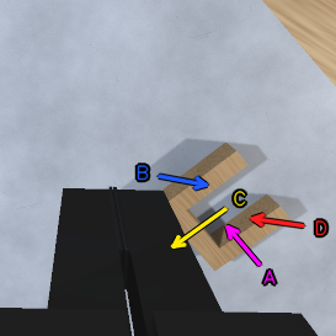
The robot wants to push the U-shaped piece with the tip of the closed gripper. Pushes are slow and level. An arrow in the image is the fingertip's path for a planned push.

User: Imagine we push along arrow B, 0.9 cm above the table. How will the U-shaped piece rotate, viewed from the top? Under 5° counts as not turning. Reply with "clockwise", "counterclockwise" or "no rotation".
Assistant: clockwise

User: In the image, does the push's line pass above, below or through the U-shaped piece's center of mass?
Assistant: Above it

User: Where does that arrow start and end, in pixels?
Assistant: From (159, 176) to (205, 184)
